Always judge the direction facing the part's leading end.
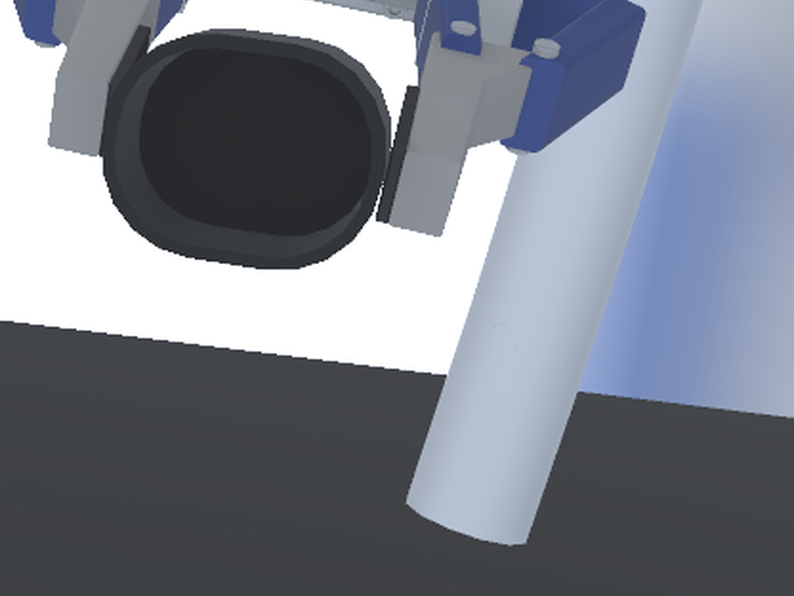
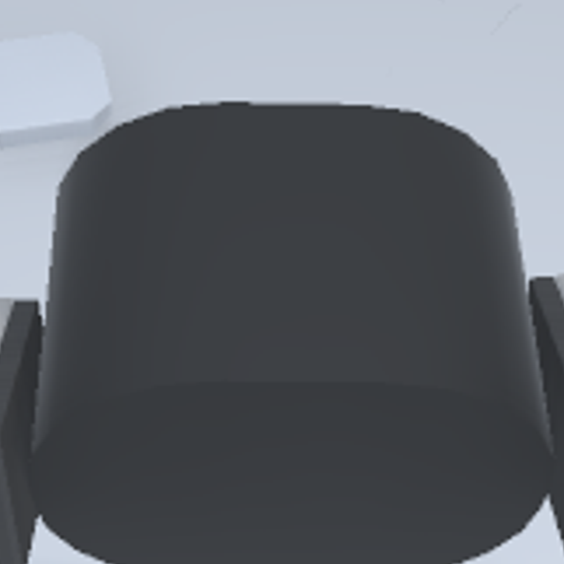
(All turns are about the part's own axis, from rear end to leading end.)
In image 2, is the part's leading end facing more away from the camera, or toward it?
Away
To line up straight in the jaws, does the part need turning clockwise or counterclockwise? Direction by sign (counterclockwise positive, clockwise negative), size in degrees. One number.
-4
